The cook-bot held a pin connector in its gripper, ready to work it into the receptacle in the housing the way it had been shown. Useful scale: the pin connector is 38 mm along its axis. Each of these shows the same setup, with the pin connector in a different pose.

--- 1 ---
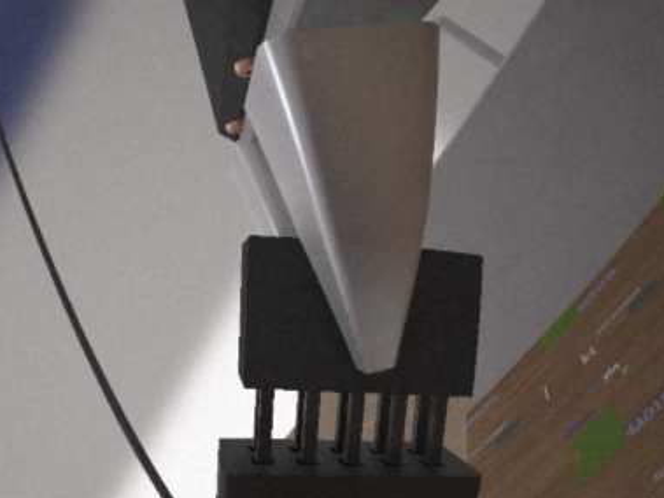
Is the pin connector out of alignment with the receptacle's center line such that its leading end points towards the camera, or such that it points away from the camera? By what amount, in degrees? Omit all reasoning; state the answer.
0°

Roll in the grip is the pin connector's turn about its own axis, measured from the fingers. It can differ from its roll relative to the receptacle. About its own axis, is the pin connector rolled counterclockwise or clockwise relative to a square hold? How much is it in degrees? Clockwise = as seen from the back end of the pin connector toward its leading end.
0°

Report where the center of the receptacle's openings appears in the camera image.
[345, 456]

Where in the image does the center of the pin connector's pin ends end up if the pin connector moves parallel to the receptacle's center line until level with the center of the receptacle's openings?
[345, 456]

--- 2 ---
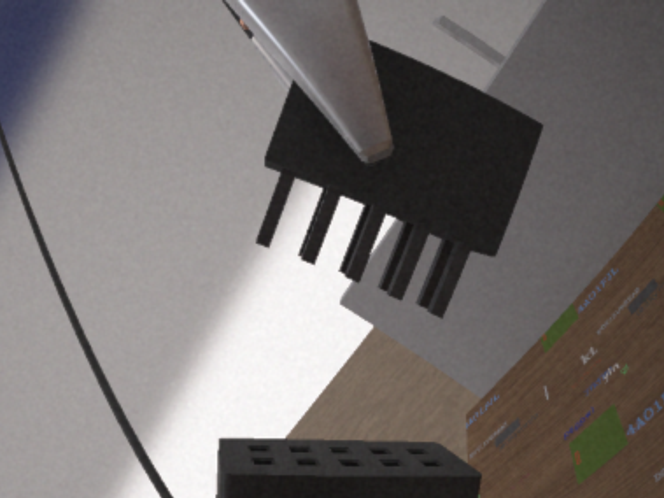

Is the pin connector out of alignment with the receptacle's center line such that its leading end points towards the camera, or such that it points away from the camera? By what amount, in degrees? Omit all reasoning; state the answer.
Away, 5°

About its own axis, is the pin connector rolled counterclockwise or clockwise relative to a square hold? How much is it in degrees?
Counterclockwise, 18°

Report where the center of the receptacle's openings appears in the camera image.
[345, 456]

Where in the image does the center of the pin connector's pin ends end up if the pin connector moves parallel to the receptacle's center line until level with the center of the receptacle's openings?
[335, 458]

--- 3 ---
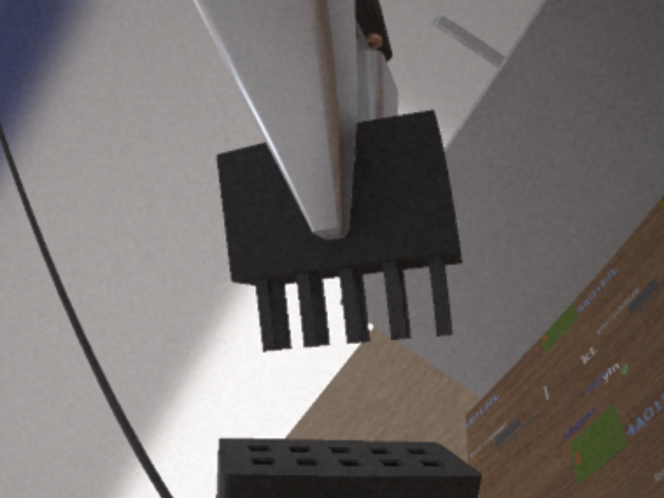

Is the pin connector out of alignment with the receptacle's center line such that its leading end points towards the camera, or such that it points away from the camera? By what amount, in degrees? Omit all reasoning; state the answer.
Towards, 4°

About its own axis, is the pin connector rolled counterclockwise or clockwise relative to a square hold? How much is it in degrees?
0°

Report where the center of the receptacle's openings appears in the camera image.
[345, 456]

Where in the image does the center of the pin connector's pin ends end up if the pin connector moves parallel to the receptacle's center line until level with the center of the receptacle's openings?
[350, 453]

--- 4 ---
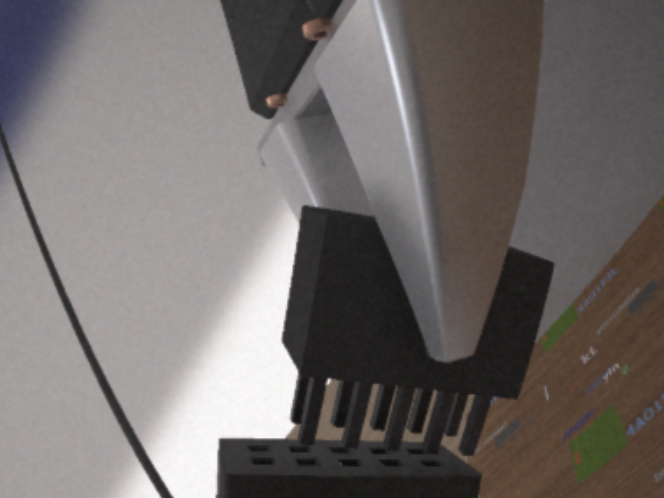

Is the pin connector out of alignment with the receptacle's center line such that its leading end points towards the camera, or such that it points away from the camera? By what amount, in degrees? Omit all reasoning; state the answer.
Away, 10°

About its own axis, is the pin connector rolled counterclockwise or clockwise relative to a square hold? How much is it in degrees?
Counterclockwise, 2°

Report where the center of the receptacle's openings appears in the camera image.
[345, 456]

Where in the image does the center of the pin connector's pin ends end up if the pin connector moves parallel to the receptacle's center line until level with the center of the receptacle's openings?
[381, 459]

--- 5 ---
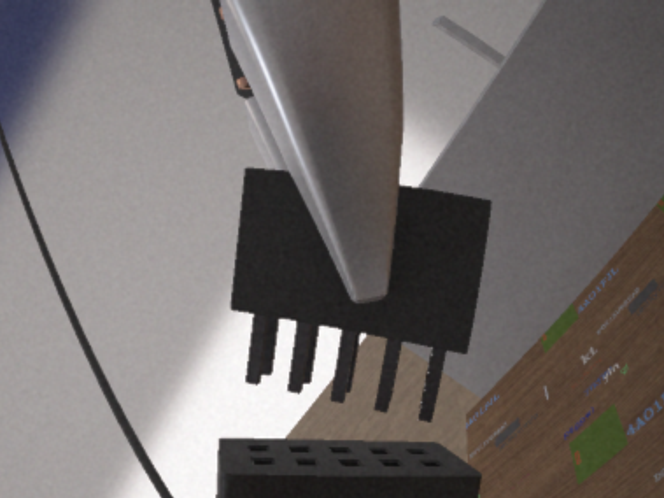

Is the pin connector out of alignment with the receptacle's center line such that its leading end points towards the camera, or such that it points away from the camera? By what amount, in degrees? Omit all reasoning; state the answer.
Away, 5°

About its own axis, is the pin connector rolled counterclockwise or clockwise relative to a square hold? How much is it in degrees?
Clockwise, 14°

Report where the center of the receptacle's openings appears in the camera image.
[345, 456]

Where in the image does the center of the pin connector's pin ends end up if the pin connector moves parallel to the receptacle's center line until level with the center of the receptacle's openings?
[336, 453]

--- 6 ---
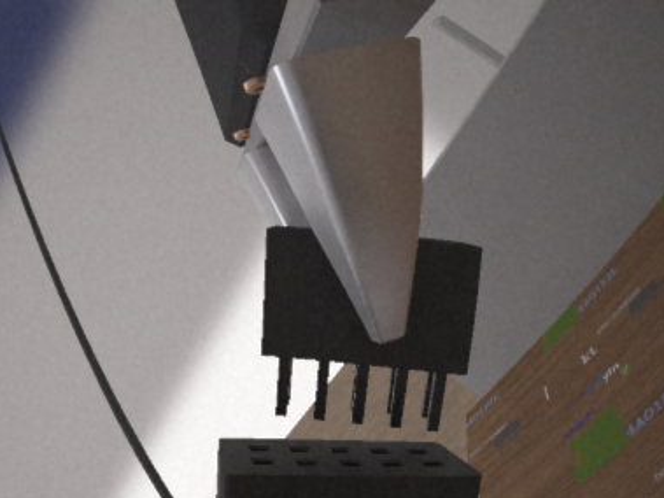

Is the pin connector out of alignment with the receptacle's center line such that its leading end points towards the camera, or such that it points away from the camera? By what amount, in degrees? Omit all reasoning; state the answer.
Away, 8°

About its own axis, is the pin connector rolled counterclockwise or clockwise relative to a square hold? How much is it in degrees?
Clockwise, 12°

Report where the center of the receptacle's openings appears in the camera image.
[345, 456]

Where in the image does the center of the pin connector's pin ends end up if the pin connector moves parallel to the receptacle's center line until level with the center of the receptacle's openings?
[354, 434]

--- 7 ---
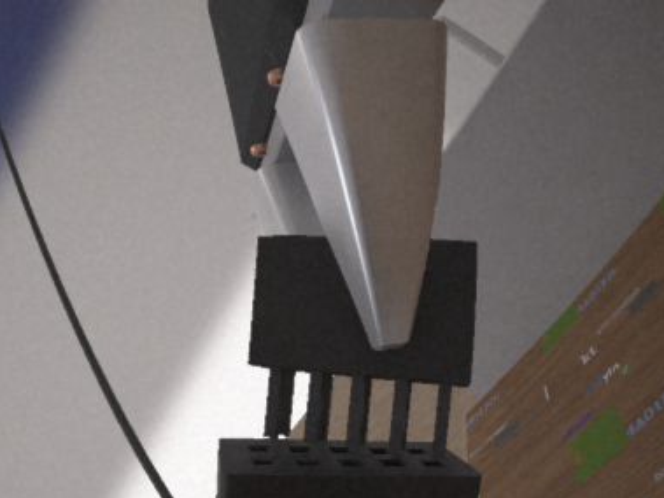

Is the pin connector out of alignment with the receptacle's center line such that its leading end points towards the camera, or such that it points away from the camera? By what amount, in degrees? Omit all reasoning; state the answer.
Towards, 10°

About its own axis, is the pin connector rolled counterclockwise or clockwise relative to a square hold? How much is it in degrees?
Clockwise, 25°

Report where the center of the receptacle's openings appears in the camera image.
[345, 456]

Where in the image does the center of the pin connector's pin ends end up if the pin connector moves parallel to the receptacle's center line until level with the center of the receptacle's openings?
[355, 452]

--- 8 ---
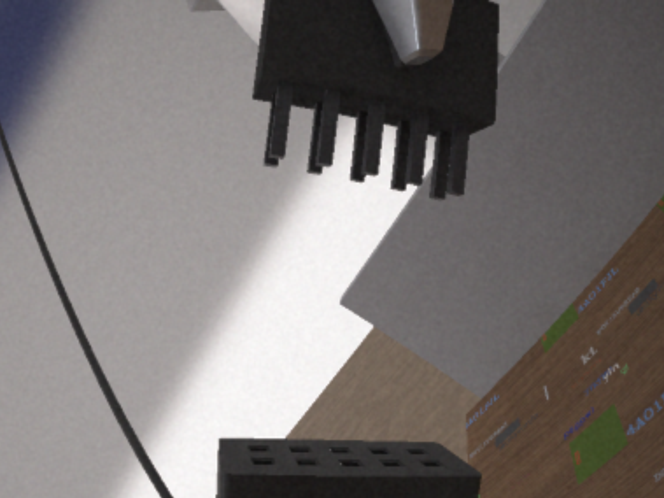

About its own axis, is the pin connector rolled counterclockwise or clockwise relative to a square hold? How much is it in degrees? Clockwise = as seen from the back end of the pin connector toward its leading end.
Clockwise, 16°

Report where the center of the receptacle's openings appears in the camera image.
[345, 456]

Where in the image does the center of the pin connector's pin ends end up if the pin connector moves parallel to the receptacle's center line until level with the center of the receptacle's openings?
[347, 459]
